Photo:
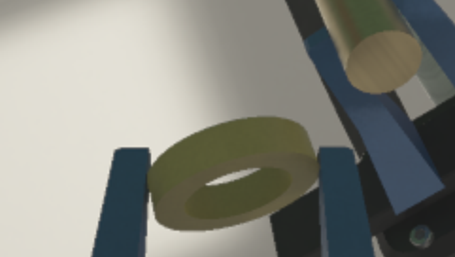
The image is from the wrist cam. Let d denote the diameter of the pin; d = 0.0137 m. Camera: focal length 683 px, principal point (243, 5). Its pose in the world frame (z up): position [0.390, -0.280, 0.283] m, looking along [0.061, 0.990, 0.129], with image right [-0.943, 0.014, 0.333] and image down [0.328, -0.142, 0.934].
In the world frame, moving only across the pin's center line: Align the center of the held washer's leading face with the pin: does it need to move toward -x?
yes

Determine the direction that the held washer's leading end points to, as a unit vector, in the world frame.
[0.04, 0.68, -0.73]

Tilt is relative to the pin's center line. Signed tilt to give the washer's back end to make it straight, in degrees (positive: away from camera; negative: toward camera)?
-21°

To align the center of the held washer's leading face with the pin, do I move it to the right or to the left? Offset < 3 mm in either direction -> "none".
right

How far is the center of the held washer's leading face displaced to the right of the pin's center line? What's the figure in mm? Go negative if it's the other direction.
-31

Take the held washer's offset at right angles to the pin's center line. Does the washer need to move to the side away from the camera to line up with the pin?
No

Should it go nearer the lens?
Yes

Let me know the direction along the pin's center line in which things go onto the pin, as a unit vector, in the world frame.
[0.00, 0.90, -0.43]

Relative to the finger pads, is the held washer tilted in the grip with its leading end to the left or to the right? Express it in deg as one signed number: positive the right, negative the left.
-15

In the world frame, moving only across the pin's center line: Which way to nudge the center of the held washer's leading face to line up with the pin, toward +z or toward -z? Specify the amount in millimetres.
-z, 3 mm

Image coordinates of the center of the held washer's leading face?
(228, 159)

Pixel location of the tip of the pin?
(384, 63)

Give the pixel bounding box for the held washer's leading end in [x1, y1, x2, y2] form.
[146, 115, 307, 197]

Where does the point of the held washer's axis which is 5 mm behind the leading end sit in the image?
(236, 186)

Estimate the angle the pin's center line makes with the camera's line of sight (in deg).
42°

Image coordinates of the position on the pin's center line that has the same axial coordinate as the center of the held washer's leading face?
(397, 88)

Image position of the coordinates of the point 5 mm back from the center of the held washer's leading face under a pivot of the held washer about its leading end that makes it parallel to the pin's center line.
(232, 181)

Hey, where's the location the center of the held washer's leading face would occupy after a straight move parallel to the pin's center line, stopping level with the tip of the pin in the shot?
(224, 130)

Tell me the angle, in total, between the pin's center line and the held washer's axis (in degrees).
22°
